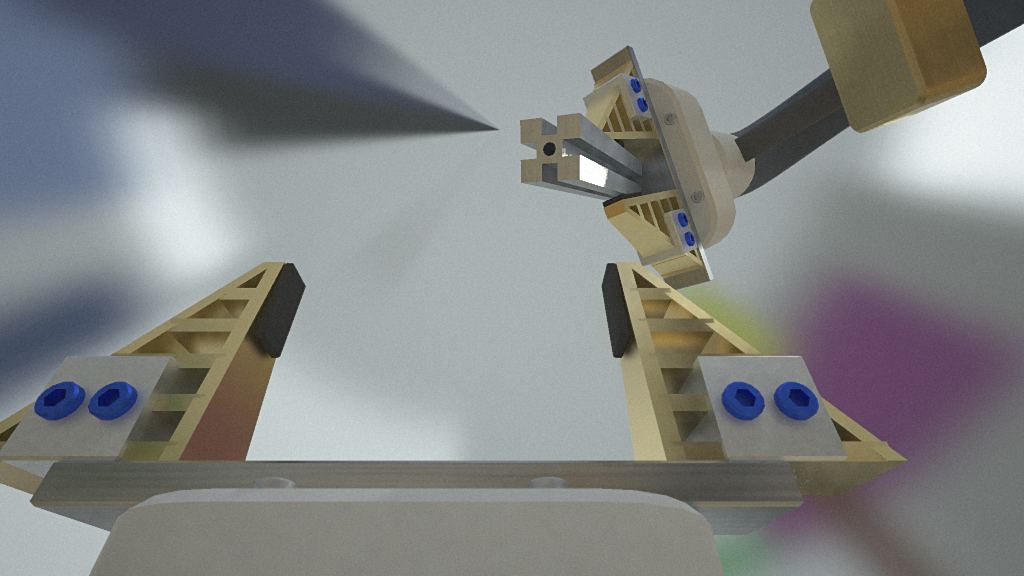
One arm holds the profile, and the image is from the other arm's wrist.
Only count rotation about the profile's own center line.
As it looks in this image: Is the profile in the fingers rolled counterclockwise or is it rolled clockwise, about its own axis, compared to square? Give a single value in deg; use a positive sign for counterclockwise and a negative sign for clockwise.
-20
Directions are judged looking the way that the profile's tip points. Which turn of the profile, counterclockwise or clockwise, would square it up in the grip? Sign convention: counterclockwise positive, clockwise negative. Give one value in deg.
-20
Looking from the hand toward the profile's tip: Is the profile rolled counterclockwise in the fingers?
Yes
